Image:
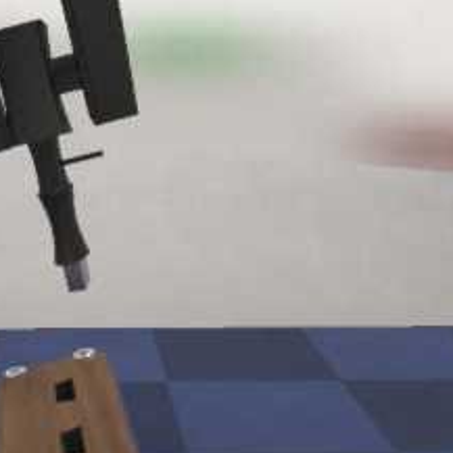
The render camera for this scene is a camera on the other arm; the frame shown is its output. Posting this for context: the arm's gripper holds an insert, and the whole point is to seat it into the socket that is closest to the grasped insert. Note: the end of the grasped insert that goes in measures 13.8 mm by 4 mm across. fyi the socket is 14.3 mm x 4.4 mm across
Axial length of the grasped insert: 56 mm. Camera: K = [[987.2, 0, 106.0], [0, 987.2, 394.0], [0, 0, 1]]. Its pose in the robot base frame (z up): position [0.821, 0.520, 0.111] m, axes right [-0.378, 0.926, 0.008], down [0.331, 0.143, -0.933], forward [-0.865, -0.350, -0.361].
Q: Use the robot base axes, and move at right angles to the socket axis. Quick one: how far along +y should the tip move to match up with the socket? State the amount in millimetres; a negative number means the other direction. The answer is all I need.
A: -7.3
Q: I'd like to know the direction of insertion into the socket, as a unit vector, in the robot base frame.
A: [-0.12, 0.22, -0.97]
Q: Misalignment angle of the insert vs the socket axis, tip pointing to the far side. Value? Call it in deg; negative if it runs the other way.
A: -7
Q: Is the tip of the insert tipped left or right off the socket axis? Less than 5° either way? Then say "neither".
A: neither
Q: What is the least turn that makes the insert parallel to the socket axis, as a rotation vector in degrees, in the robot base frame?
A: [-2, 7, 2]
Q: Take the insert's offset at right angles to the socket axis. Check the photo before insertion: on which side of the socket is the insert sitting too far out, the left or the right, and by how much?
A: The right, 9.8 mm
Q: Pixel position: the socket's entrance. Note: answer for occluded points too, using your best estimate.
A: [64, 390]
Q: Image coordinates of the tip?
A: [80, 286]
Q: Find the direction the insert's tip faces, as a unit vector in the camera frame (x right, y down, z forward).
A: [0.24, 0.94, 0.25]
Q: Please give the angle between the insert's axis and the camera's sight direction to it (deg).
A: 82
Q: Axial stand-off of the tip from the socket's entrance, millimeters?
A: 22.3 mm
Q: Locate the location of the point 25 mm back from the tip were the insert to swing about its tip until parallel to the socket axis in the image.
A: [50, 177]
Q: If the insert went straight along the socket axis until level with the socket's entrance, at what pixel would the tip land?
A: [104, 376]
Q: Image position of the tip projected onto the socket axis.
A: [38, 300]
